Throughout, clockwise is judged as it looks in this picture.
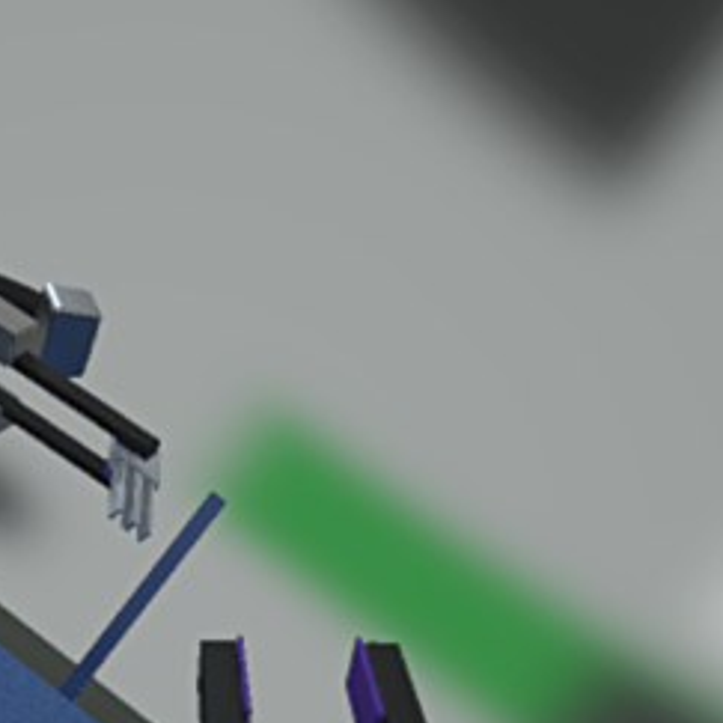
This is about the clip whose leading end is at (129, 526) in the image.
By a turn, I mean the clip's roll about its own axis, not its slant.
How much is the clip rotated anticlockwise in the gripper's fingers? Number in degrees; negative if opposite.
-27
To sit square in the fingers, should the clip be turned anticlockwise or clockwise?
Anticlockwise
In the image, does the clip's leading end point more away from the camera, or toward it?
Toward
